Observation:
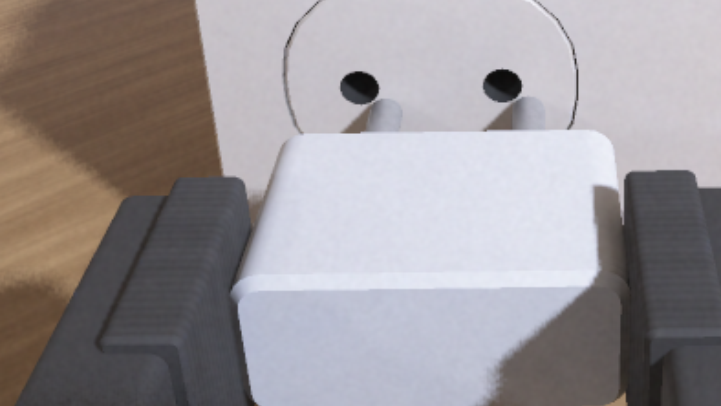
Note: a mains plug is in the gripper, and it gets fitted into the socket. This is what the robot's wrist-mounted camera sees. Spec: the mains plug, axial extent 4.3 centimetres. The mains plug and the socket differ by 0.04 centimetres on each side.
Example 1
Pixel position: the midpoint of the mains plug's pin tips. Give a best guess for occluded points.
(457, 109)
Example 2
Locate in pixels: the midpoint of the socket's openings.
(431, 86)
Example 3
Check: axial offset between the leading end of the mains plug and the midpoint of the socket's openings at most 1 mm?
yes
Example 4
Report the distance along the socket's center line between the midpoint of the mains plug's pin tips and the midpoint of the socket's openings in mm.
0 mm
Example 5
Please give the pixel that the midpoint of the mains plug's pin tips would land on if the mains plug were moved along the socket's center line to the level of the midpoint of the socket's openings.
(457, 108)
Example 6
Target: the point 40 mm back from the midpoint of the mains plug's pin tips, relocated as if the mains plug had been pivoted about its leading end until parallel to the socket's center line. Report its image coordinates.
(434, 331)
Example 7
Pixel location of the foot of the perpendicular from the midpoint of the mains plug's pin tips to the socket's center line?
(430, 87)
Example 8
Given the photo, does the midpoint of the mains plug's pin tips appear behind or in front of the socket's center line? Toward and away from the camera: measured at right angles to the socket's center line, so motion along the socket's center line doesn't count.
behind
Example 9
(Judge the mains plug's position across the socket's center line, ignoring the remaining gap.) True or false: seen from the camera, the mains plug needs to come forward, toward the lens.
True
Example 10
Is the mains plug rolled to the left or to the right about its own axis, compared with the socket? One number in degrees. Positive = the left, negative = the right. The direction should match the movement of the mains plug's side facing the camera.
0
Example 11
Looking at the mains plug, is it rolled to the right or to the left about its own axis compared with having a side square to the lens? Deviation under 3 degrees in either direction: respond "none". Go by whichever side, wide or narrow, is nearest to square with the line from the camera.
left
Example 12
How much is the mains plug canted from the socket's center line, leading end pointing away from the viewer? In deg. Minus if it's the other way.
0
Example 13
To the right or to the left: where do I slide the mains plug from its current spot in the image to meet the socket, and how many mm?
To the left, 4 mm
